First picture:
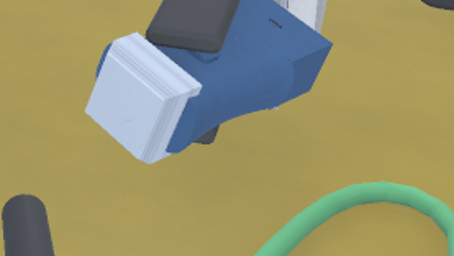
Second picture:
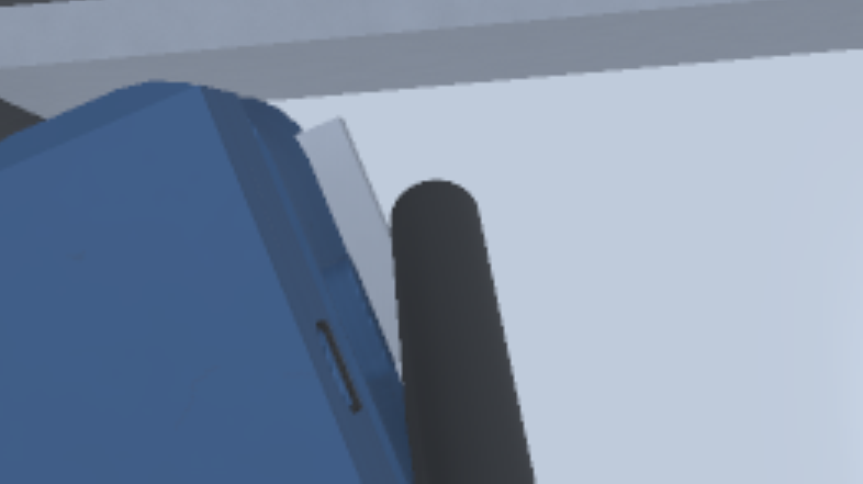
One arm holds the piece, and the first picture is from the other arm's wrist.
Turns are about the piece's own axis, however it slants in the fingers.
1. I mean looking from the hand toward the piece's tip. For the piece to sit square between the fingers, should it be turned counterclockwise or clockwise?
Clockwise
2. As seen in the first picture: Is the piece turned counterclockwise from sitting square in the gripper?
No
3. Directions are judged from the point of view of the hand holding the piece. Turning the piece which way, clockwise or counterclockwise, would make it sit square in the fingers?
Clockwise
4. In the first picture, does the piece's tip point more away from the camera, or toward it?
Toward
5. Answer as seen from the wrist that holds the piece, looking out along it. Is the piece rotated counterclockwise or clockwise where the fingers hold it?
Counterclockwise
